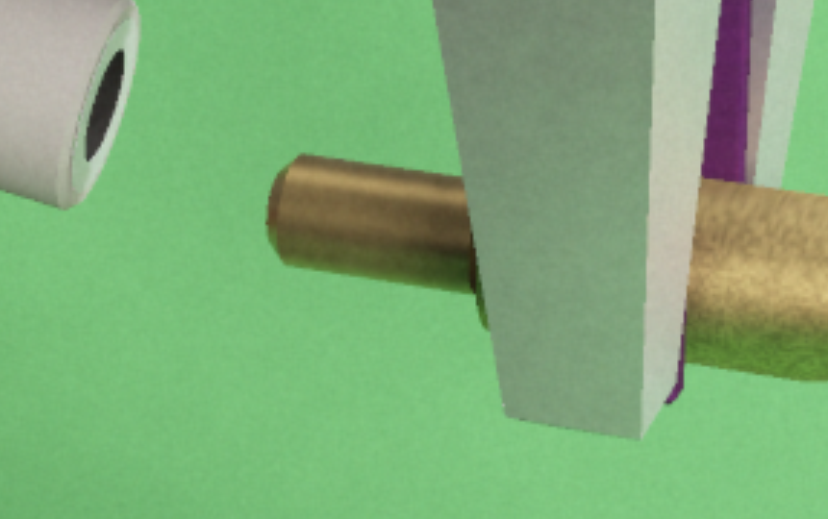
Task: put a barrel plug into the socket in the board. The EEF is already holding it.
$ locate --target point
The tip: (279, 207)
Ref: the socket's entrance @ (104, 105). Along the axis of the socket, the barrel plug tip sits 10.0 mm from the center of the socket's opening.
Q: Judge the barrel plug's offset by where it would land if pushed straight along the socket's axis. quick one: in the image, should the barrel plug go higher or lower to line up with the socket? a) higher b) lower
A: a

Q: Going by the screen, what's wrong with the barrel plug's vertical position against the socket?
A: It's low

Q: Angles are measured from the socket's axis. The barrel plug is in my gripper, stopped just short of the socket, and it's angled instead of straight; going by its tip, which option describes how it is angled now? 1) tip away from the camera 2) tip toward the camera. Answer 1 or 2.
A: 1

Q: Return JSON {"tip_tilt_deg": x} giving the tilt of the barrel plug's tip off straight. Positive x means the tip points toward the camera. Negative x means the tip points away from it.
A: {"tip_tilt_deg": -7.8}

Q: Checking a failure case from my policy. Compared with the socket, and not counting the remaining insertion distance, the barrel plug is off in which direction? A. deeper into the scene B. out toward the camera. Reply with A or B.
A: B

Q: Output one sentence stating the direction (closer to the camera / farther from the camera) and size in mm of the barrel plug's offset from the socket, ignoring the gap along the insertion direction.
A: The barrel plug is 2 mm closer to the camera.
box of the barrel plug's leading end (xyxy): [266, 167, 292, 246]
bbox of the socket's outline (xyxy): [83, 49, 124, 161]
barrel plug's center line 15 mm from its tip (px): (586, 253)
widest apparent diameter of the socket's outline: 117 px
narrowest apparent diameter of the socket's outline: 24 px
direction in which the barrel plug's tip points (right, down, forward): [-0.89, -0.12, 0.44]
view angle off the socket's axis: 78.4°
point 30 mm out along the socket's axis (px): (705, 287)
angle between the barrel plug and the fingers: 90.0°
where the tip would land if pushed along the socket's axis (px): (83, 147)
